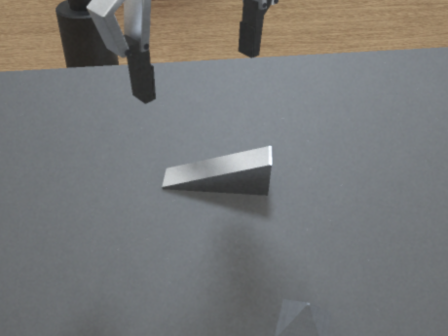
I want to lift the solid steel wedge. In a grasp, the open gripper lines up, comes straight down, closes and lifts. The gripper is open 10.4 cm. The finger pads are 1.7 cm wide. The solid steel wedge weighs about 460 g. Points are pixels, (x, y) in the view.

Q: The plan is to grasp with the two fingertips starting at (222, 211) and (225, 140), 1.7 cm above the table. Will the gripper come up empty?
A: No.
